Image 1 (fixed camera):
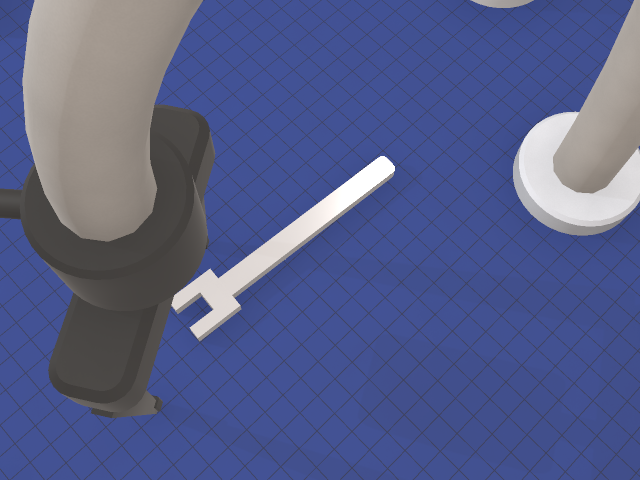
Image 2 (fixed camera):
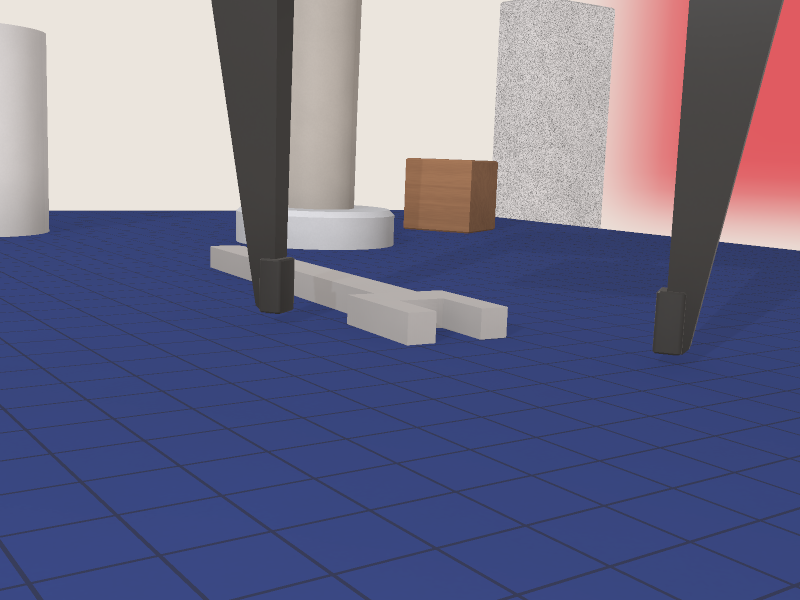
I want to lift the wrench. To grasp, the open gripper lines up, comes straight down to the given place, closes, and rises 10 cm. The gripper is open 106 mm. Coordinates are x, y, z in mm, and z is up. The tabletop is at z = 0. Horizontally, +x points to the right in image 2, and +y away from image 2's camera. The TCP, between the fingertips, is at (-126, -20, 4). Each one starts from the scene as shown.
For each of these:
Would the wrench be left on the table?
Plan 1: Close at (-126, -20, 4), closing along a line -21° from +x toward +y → Yes.
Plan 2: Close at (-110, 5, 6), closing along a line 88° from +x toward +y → Yes.
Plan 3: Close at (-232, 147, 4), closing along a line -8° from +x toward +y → Yes.
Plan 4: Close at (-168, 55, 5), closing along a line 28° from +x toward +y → No.
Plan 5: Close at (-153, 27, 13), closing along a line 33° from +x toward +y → Yes.
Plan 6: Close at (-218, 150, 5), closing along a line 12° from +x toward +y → Yes.
